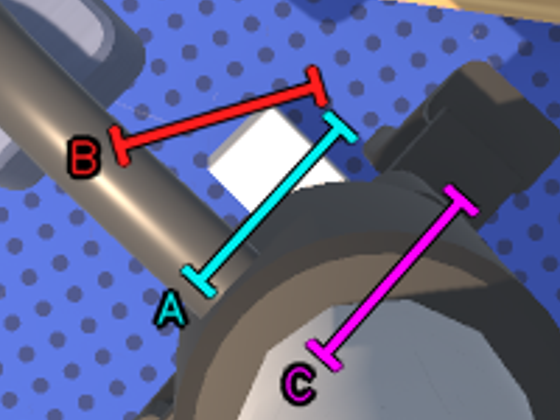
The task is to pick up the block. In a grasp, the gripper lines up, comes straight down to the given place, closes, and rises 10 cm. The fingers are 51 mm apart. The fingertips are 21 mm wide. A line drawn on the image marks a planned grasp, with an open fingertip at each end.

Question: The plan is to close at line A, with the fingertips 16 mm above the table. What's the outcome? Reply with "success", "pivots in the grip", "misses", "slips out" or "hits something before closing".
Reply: success
